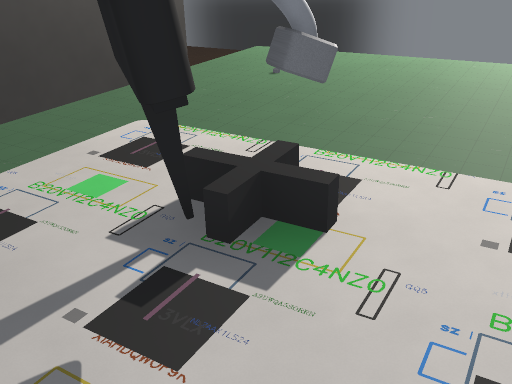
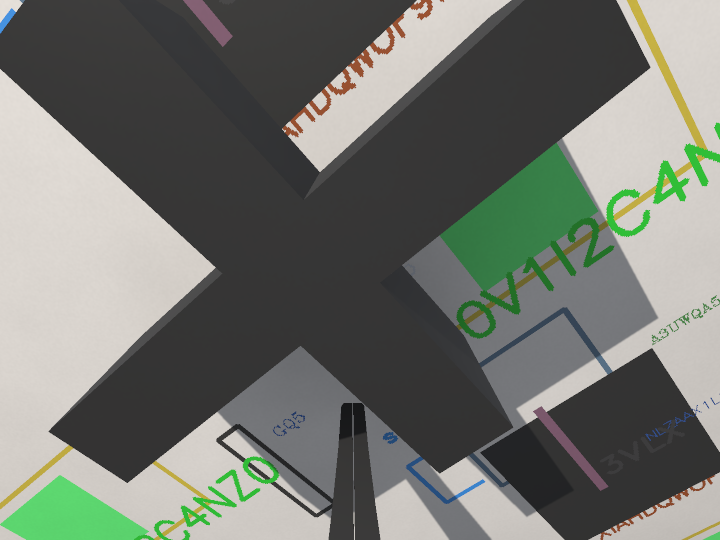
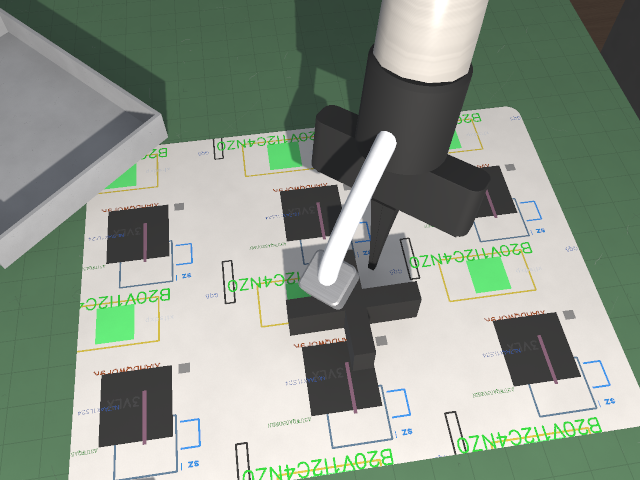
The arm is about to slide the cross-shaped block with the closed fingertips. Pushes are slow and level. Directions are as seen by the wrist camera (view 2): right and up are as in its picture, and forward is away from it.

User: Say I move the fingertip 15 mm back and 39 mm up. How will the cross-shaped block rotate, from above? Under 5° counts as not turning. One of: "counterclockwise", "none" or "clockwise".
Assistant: counterclockwise

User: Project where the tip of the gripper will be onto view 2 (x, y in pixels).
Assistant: (351, 253)

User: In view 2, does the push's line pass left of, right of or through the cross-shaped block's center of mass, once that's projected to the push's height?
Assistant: Right of it

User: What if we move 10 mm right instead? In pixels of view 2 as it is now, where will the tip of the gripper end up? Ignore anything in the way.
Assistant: (389, 408)

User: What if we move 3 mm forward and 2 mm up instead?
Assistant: (354, 398)
